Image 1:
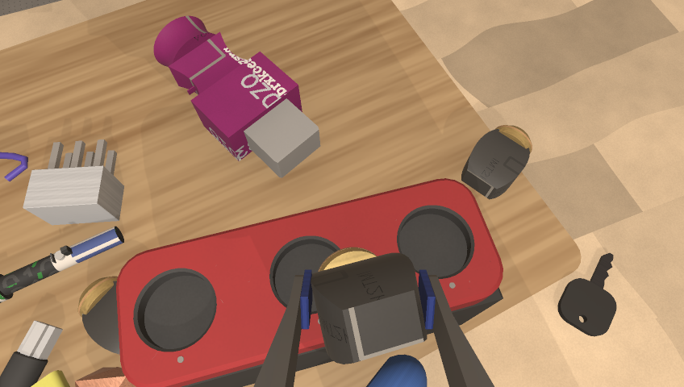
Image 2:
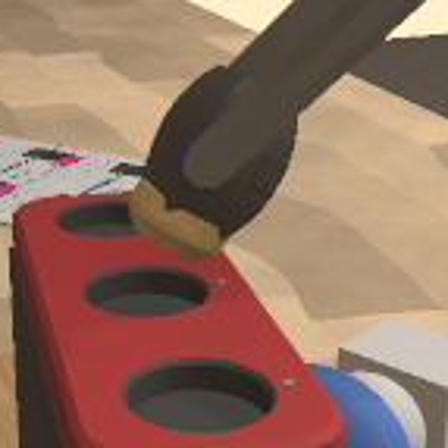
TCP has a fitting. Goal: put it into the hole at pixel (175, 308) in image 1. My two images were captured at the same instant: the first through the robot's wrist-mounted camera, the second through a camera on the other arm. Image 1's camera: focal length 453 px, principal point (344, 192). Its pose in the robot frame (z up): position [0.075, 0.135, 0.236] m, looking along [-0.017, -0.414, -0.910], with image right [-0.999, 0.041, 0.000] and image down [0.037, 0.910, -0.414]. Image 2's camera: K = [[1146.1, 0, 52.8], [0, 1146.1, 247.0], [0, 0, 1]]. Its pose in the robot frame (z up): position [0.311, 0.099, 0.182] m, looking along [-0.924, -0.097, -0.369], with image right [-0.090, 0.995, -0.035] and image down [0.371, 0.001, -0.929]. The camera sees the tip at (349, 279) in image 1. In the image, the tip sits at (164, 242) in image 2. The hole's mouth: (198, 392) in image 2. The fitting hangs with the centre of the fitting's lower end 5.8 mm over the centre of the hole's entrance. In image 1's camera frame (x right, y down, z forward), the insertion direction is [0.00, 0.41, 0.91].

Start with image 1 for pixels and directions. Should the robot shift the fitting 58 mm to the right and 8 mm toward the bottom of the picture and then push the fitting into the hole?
No. That move goes the wrong way. Tilt the fitting's back end 11.8° to the left and 29.4° toward the top of the picture, pivoting on its tip. Shift the fitting 58 mm to the left and 8 mm toward the bottom of the picture. Then slide it straight in.
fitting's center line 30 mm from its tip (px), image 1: (373, 311)
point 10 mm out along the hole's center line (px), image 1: (164, 302)
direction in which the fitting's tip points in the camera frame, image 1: [-0.20, -0.10, 0.97]
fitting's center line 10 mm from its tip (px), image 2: (187, 203)
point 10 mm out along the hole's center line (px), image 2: (199, 342)
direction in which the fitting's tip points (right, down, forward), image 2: [-0.48, 0.85, 0.19]
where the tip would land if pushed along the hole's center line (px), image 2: (164, 266)
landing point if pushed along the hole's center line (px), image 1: (348, 283)
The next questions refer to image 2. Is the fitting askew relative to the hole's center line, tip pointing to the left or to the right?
left
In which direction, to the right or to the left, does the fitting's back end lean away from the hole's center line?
right
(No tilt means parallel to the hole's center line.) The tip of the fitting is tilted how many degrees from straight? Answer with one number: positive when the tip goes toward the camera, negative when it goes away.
+12.7°
